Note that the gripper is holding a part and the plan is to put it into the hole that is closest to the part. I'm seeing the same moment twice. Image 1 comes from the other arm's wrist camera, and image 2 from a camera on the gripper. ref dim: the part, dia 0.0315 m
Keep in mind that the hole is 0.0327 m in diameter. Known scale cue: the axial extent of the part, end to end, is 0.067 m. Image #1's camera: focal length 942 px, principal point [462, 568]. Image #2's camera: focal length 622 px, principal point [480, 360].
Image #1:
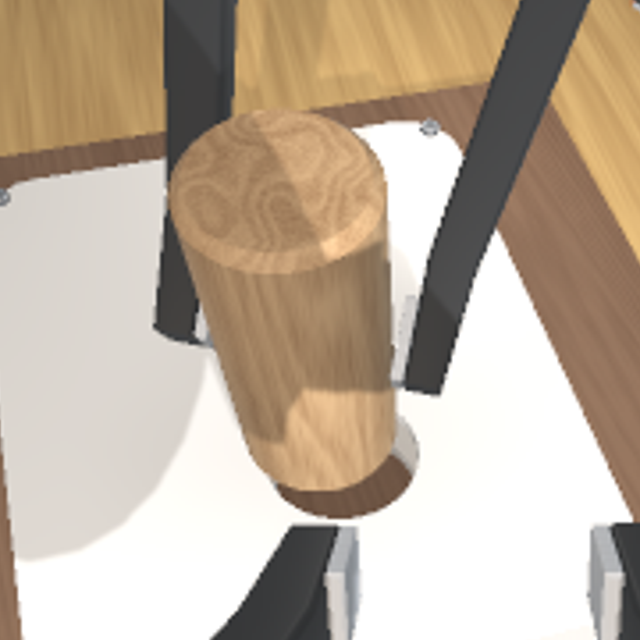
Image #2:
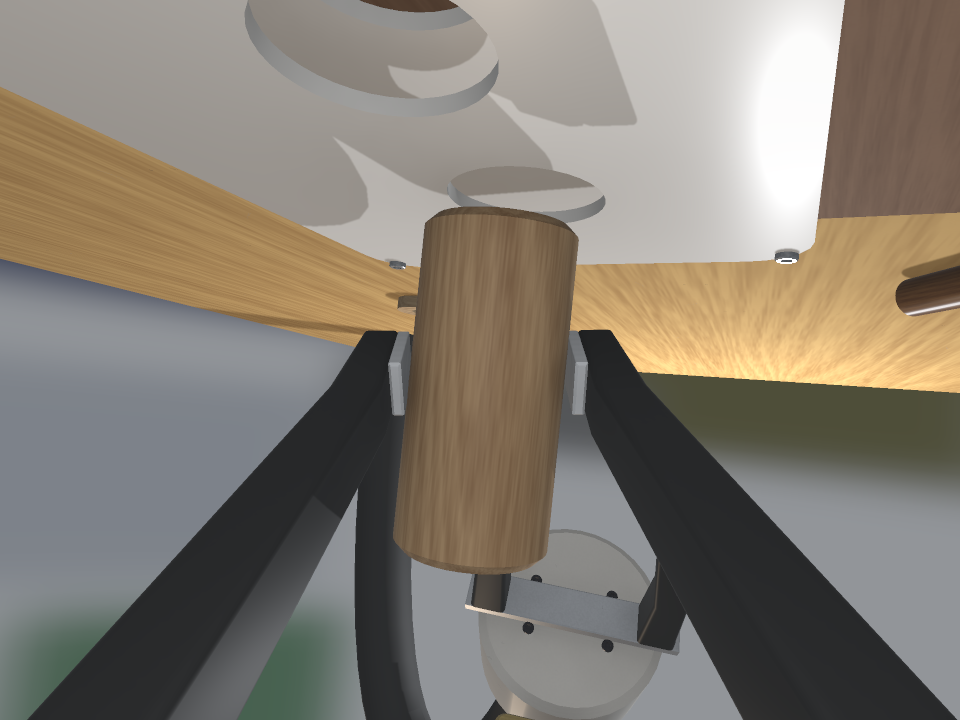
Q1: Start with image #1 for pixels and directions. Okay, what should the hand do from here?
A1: Tilt the part's tail end 5° away from the camera, pivoting on its tip. Shift the part 3.7 mm right and 2.3 mm toward the camera. Then slide it straight in.

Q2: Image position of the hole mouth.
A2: [342, 454]

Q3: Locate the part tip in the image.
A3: [321, 429]

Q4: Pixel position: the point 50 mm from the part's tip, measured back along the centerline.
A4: [291, 261]

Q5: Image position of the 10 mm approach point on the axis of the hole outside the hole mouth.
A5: [339, 425]

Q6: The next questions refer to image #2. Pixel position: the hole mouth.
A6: [525, 198]

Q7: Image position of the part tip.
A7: [502, 224]

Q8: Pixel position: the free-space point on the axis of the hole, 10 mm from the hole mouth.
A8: [520, 245]

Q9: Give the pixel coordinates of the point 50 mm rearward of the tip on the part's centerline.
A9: [477, 467]

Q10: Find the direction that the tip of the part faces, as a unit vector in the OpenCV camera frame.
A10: [0.10, -0.99, 0.00]

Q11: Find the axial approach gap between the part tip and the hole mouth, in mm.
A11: 6.2 mm

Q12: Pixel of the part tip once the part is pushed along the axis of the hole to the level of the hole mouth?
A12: [505, 195]

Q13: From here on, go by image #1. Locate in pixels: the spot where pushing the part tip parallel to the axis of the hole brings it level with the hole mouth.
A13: [323, 447]

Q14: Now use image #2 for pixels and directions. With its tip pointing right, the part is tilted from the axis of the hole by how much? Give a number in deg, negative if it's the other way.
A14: 0

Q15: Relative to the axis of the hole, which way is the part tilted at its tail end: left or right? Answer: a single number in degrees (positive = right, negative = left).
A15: 0
